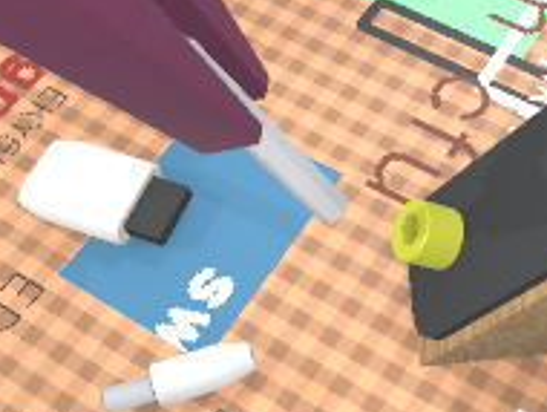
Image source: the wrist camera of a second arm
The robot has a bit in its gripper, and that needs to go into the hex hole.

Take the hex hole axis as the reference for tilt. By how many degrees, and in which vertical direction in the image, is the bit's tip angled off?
18.9° down
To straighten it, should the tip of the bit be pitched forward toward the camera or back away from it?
The tip should be pitched forward toward the camera.
